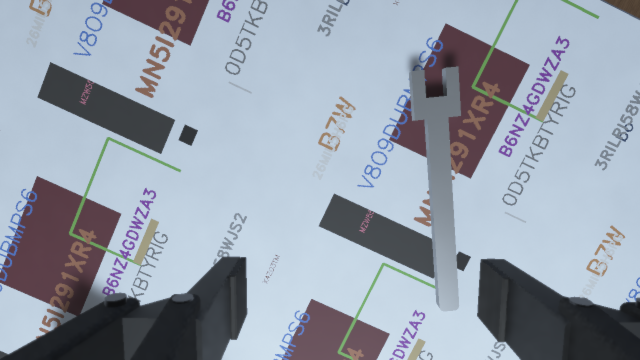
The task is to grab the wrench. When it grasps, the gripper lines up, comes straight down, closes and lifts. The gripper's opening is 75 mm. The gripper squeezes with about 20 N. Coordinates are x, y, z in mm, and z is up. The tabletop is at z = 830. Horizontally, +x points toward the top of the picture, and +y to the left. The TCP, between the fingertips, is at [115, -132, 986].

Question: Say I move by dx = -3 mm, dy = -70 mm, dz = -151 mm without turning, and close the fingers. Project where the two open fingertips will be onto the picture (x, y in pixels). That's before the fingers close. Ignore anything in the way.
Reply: [388, 205] and [495, 206]

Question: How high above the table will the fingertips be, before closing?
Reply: 5 mm

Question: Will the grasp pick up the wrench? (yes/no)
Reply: yes

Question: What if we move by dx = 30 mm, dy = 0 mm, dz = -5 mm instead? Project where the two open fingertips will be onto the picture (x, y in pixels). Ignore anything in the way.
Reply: [247, 191] and [477, 193]

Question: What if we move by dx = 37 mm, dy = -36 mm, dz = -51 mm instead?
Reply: [348, 158] and [520, 160]

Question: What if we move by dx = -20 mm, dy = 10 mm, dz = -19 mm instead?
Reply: [230, 316] and [429, 318]

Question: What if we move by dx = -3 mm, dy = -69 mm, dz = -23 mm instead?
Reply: [437, 270] and [634, 272]
